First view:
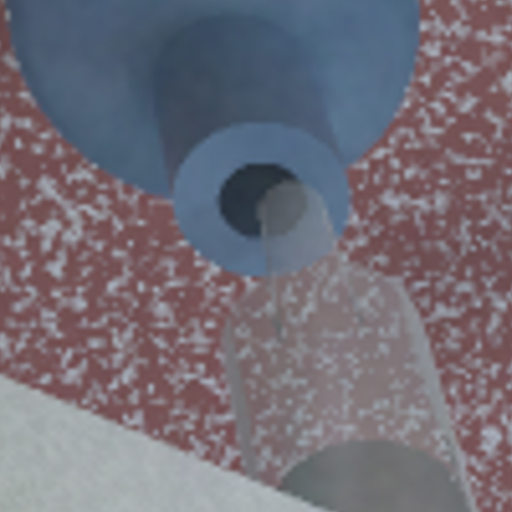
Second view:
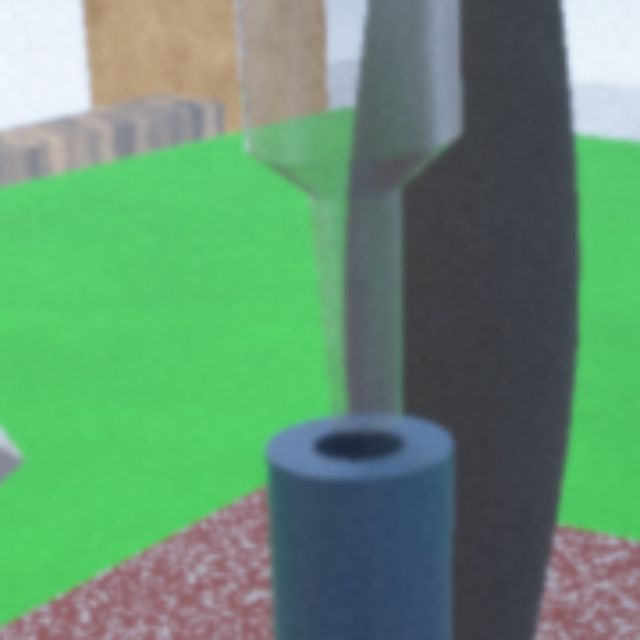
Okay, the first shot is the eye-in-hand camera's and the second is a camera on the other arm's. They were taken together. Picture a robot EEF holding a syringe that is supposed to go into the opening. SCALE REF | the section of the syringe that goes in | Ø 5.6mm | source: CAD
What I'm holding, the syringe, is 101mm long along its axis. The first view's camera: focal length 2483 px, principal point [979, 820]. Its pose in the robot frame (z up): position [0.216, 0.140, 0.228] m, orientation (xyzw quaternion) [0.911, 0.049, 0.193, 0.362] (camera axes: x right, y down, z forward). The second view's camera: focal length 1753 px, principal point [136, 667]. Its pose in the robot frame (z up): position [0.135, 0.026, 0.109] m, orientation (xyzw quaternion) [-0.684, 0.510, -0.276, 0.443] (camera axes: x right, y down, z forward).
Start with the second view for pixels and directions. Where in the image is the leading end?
[366, 421]
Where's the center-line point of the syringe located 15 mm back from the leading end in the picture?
[354, 188]
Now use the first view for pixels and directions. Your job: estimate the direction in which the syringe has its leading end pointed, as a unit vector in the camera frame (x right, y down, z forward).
[-0.31, -0.66, 0.69]
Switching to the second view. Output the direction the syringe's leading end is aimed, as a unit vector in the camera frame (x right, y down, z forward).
[0.11, 0.88, 0.46]
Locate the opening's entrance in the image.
[358, 444]
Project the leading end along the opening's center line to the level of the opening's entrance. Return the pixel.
[366, 435]
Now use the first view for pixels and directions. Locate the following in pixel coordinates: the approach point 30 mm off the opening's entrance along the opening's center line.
[324, 453]
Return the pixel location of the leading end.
[291, 211]
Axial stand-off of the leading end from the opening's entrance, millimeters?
0.9 mm
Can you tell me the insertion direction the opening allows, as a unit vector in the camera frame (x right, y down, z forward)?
[-0.32, -0.68, 0.66]
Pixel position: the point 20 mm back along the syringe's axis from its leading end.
[329, 364]
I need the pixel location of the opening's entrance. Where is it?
[262, 201]
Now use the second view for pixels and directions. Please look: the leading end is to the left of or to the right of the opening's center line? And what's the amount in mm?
right, 0.5 mm
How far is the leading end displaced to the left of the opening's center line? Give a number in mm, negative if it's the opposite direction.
-0.5
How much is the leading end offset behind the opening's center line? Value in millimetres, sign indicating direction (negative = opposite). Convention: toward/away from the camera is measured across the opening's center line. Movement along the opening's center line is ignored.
1.8
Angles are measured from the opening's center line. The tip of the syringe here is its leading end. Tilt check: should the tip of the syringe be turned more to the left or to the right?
left
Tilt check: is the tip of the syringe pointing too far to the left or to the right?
right
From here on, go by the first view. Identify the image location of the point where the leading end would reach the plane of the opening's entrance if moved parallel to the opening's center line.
[290, 204]
